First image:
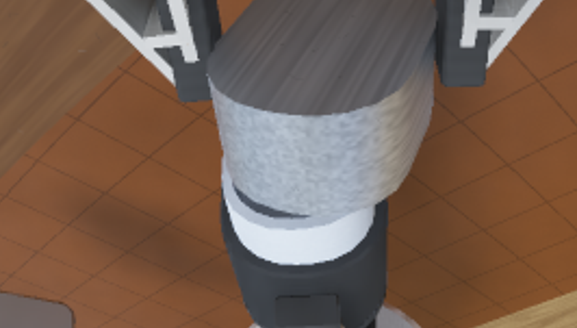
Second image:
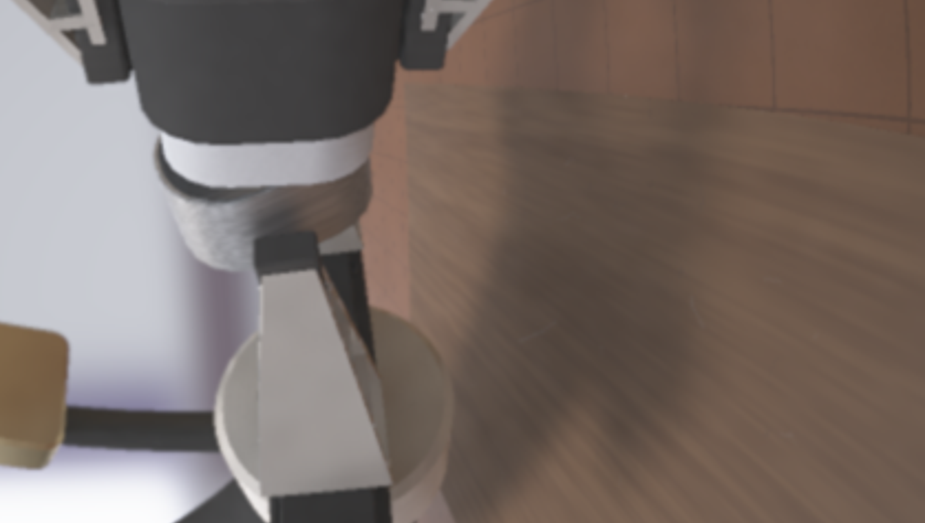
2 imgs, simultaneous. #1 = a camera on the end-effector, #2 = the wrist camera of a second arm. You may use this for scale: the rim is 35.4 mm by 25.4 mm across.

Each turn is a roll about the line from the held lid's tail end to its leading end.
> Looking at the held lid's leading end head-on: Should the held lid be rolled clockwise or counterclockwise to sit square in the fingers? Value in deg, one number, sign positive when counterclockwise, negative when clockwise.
-22.1
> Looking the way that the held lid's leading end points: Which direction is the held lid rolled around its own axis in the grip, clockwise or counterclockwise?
Clockwise
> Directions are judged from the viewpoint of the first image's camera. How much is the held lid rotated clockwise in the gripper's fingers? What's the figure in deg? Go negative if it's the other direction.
22.1
